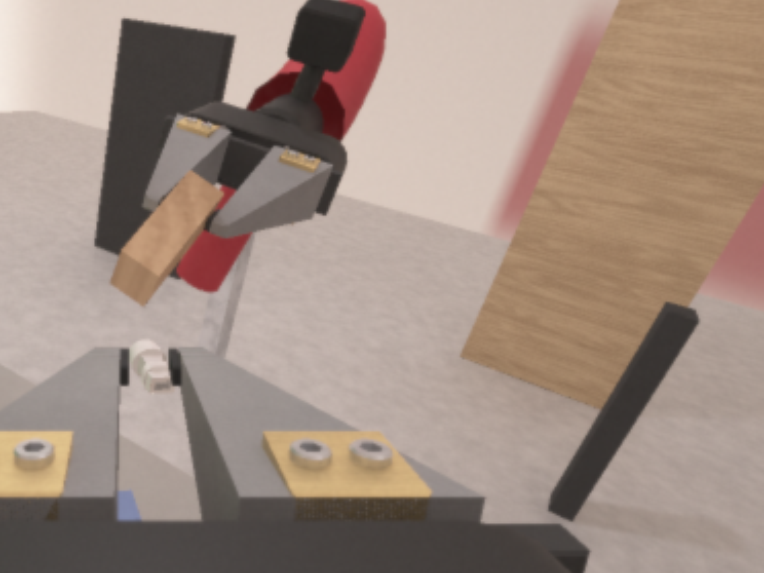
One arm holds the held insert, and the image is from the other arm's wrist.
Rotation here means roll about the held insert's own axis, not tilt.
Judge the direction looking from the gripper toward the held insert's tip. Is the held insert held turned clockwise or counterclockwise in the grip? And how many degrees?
counterclockwise, 14 degrees
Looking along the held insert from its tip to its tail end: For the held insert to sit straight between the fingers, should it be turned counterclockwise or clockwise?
counterclockwise
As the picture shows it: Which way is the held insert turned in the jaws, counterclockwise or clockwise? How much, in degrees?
clockwise, 14 degrees
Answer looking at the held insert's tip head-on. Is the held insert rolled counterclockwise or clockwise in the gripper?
clockwise
